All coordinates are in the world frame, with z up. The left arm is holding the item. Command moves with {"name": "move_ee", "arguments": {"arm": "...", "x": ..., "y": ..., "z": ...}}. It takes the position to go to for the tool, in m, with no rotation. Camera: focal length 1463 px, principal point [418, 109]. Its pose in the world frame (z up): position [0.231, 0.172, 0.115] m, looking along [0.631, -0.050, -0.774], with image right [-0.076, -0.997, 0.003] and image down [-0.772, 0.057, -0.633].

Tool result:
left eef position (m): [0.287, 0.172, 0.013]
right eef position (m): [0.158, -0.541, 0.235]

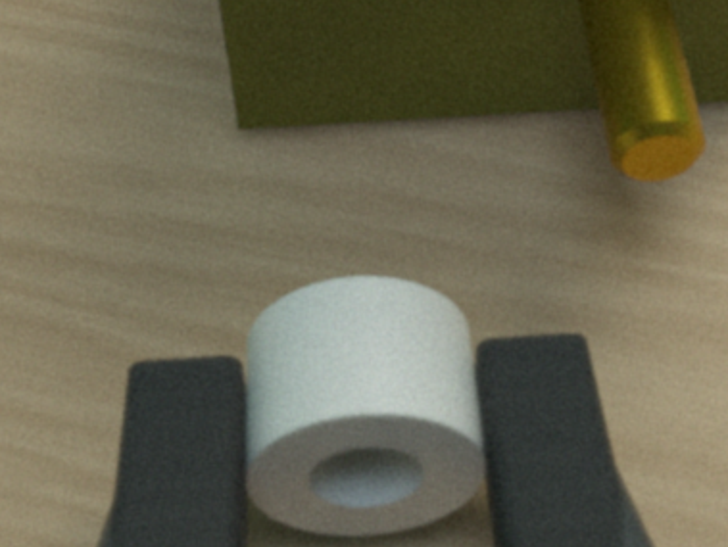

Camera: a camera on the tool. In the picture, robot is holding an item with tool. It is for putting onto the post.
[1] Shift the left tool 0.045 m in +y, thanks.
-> {"name": "move_ee", "arguments": {"arm": "left", "x": 0.287, "y": 0.217, "z": 0.013}}
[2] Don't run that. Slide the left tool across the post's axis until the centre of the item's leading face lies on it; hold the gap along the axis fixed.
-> {"name": "move_ee", "arguments": {"arm": "left", "x": 0.287, "y": 0.147, "z": 0.021}}
